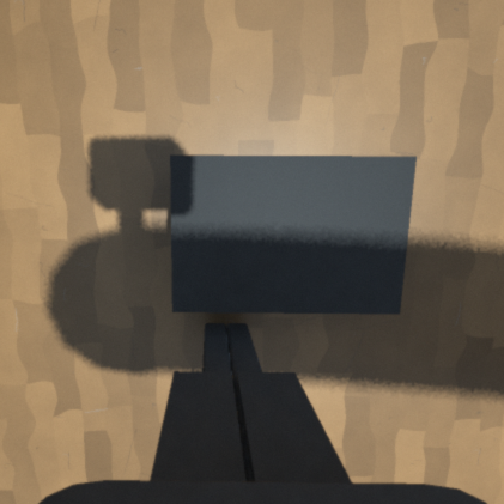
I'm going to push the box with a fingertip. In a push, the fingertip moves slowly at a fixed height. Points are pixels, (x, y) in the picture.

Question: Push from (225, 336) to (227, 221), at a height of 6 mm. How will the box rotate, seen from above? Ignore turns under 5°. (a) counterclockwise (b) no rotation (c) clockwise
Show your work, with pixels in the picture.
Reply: In the picture, it goes mostly up.
The center of mass is at (282, 235).
The push's line passes left of the center of mass.
Pushing up, left of the center of mass, turns it clockwise.
Answer: c
